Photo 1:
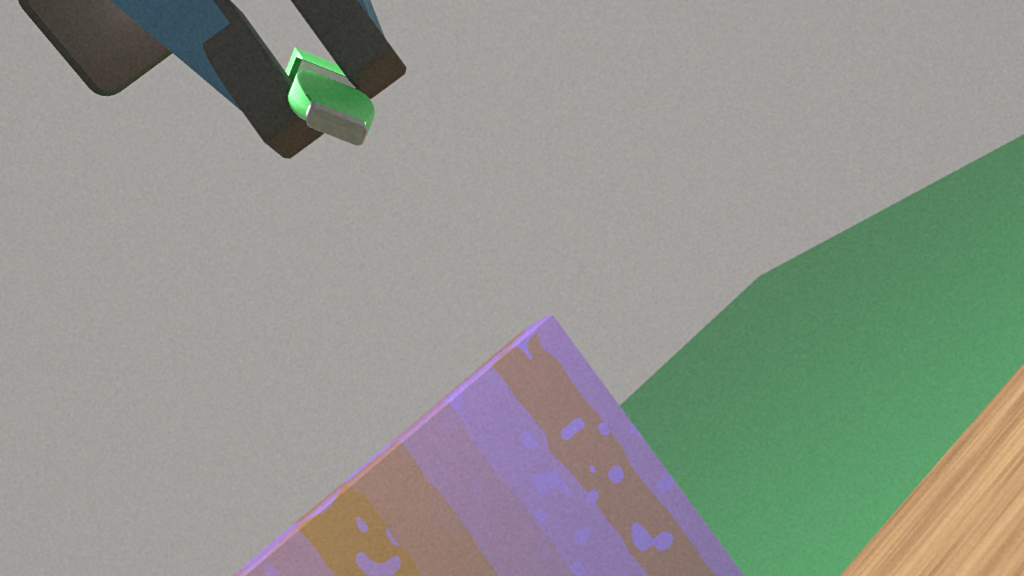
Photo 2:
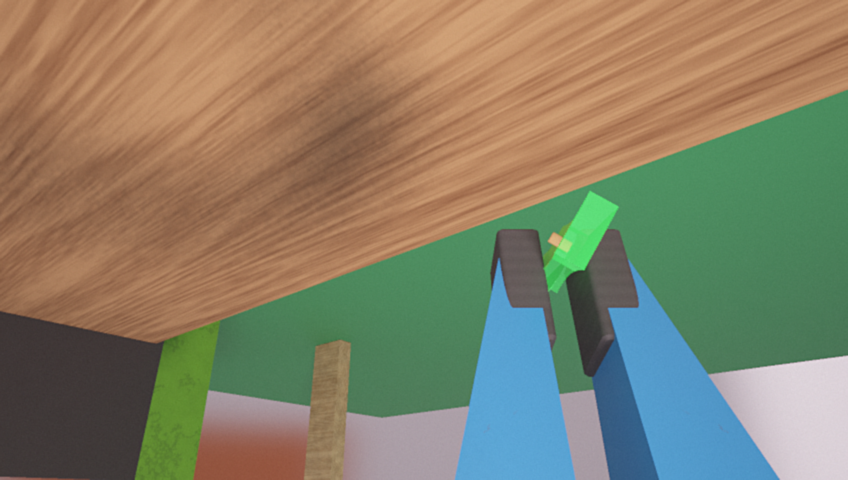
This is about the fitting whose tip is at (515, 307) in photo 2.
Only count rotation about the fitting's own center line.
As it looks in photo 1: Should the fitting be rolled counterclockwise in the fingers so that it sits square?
no
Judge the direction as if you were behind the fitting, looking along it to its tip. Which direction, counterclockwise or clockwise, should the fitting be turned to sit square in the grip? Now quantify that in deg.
32° counterclockwise
